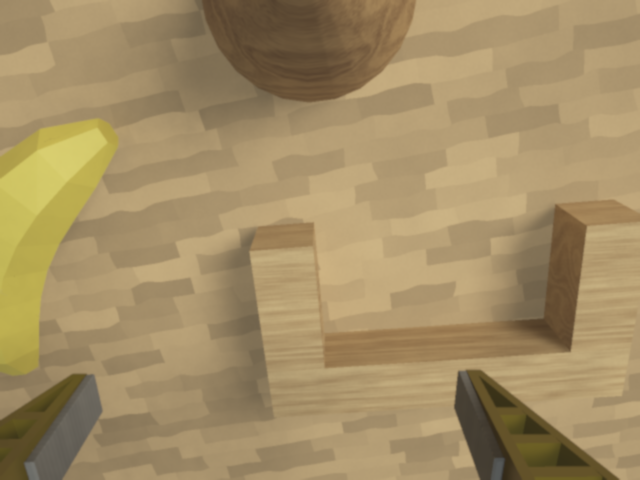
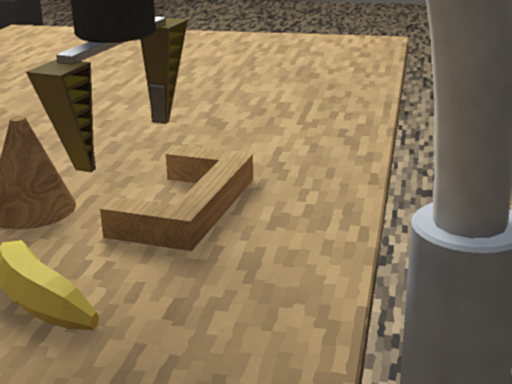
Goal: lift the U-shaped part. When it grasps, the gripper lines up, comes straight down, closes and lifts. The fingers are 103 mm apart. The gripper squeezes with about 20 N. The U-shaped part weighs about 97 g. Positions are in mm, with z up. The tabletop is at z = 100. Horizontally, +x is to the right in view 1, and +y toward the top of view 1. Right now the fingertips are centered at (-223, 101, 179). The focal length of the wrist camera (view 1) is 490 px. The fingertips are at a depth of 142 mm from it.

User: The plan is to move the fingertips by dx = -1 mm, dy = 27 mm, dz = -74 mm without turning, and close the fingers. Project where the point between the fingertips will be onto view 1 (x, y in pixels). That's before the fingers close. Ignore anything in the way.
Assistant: (288, 216)

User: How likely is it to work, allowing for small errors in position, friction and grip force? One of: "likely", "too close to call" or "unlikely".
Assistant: too close to call

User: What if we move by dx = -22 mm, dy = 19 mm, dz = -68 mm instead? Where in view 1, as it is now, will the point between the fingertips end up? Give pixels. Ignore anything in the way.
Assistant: (234, 242)

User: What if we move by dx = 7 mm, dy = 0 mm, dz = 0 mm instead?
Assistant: (299, 390)
